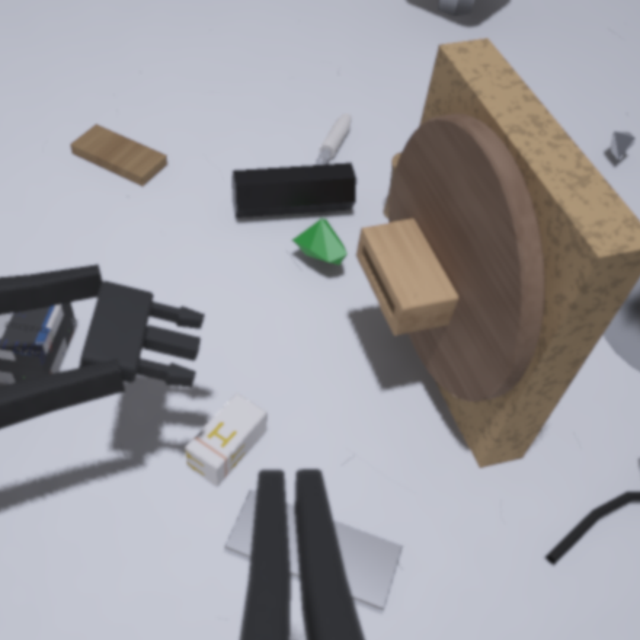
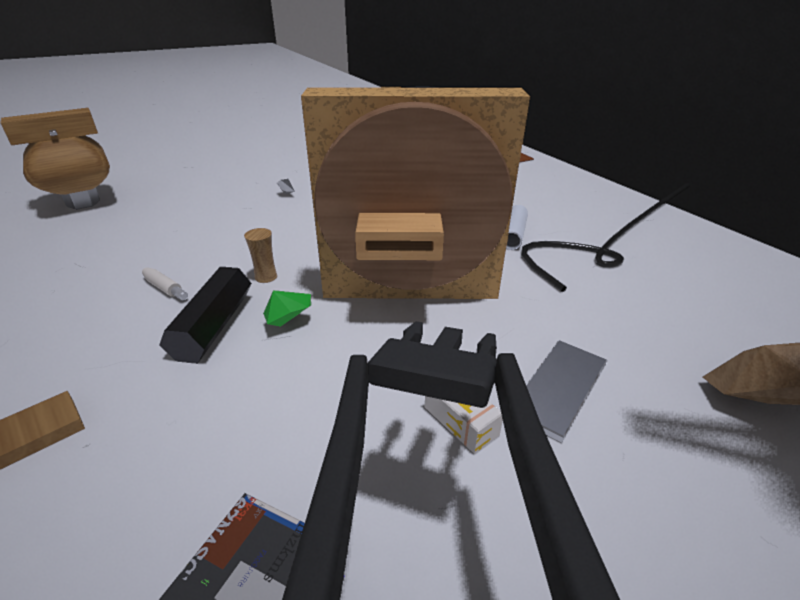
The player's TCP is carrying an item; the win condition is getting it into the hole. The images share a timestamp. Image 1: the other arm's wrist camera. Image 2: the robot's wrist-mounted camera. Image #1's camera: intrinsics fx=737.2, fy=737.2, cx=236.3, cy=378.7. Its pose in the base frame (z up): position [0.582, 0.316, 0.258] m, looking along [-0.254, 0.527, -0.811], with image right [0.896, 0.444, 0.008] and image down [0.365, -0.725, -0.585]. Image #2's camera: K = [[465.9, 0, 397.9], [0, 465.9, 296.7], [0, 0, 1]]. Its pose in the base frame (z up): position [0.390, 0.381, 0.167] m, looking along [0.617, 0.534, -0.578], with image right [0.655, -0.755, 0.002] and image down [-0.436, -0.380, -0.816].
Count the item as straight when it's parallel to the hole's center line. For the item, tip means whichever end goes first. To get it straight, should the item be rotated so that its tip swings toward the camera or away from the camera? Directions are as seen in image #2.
Toward the camera
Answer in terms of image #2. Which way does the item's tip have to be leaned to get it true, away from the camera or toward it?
Toward
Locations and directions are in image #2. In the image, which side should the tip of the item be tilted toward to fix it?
Left
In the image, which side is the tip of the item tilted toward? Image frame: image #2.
Right
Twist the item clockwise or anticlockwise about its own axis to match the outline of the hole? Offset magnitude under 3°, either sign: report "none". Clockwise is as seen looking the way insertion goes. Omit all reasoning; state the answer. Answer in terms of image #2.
none
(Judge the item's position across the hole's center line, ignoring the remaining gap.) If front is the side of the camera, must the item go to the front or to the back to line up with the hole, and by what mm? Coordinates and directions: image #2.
To the back, 3.0 mm.
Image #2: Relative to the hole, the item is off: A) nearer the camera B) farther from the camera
A
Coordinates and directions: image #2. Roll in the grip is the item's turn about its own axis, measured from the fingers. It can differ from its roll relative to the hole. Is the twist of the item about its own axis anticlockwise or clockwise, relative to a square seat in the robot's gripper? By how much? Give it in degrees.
clockwise, 3°
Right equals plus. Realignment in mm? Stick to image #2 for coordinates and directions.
-20.4 mm
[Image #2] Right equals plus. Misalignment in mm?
20.4 mm
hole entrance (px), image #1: (377, 280)
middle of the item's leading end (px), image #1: (198, 349)
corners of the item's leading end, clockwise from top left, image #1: (205, 313), (195, 377), (191, 388), (201, 323)
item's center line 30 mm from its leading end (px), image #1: (112, 328)
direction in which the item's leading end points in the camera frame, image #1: [0.96, 0.23, 0.15]
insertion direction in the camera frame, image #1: [0.97, -0.19, 0.15]
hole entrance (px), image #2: (399, 246)
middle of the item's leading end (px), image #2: (453, 334)
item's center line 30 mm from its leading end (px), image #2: (431, 372)
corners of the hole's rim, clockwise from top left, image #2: (365, 240), (433, 240), (433, 252), (365, 251)
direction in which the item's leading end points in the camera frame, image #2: [0.33, -0.32, 0.89]
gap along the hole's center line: 0.0739 m
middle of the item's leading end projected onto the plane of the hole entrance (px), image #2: (440, 238)
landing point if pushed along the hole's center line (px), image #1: (399, 311)
